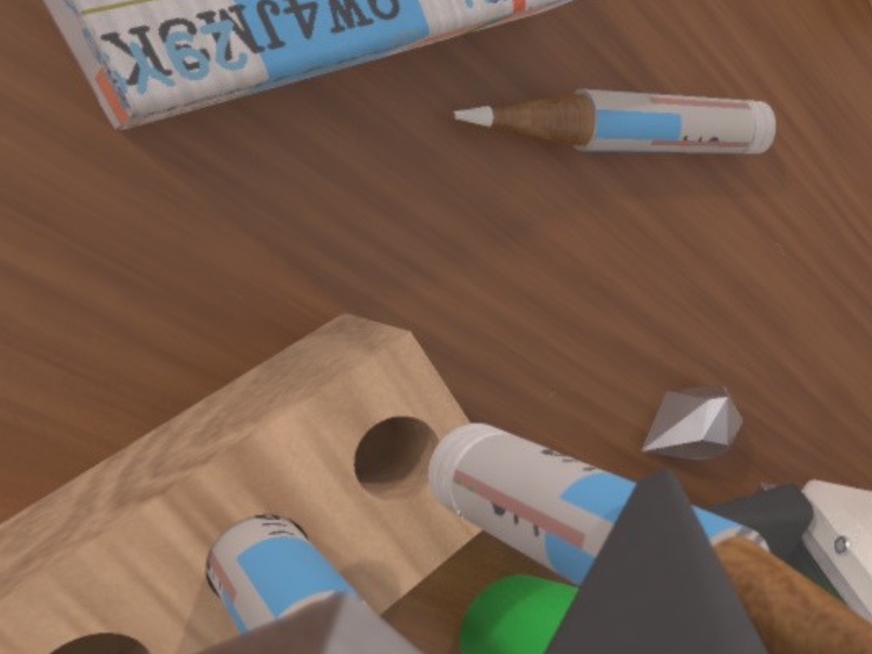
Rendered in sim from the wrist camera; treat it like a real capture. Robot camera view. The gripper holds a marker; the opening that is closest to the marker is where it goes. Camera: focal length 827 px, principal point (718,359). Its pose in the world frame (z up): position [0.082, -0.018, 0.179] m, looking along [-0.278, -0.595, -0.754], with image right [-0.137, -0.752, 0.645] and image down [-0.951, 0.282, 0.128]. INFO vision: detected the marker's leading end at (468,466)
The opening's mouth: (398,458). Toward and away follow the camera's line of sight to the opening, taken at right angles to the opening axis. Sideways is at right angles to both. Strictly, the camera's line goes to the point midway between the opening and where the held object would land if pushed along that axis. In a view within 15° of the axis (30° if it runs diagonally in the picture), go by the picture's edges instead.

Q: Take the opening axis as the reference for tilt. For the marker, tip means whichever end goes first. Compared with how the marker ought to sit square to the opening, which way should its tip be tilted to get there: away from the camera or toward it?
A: Away from the camera
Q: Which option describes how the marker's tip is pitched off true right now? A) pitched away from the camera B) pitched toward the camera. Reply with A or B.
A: B
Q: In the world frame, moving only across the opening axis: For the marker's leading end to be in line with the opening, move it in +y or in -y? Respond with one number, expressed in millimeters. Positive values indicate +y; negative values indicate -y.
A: 3.2
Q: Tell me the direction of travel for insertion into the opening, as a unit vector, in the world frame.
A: [0.00, 0.00, -1.00]
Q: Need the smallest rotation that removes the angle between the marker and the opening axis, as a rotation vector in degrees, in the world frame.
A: [-3, 1, 0]
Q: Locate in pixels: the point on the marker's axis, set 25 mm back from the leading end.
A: (558,509)
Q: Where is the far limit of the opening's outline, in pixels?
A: (433,477)
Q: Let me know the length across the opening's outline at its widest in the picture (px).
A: 91
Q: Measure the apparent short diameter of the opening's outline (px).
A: 80
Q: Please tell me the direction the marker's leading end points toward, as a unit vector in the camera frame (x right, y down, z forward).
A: [-0.69, -0.14, 0.71]
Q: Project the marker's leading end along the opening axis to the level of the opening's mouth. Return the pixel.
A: (412,436)
